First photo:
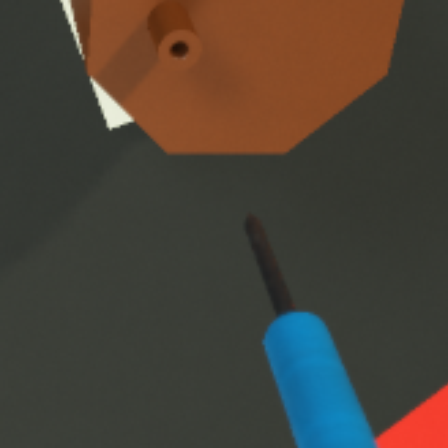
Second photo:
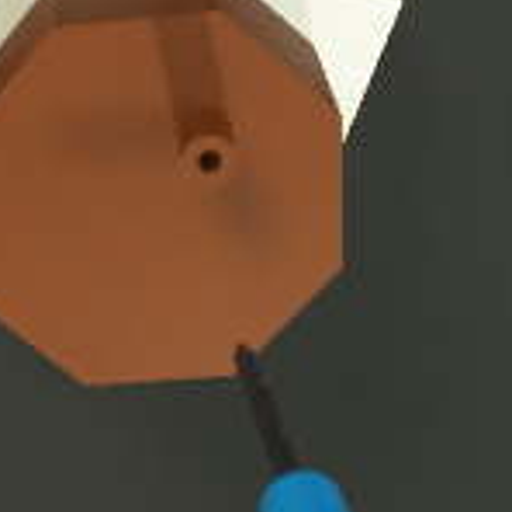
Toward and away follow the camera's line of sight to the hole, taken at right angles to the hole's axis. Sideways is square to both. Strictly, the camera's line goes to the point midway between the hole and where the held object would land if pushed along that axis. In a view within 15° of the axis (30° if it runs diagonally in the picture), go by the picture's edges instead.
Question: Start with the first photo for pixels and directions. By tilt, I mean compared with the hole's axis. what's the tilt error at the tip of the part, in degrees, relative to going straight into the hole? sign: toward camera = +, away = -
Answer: -6°

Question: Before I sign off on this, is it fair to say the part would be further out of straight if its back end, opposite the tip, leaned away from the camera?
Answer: No

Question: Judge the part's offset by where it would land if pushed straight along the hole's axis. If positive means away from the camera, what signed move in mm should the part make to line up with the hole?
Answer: +1 mm

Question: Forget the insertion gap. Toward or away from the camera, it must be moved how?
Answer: Away from the camera

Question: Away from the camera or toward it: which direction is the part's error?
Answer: Toward the camera.
